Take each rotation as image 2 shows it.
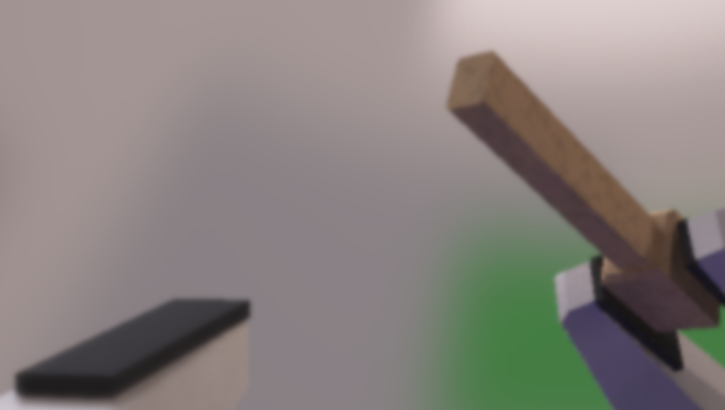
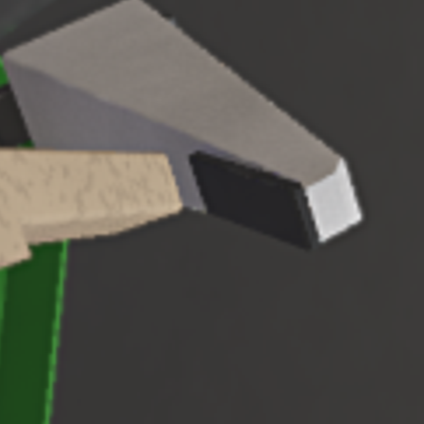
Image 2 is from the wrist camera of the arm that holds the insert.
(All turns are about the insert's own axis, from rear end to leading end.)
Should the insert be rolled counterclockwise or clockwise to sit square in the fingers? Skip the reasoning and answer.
clockwise
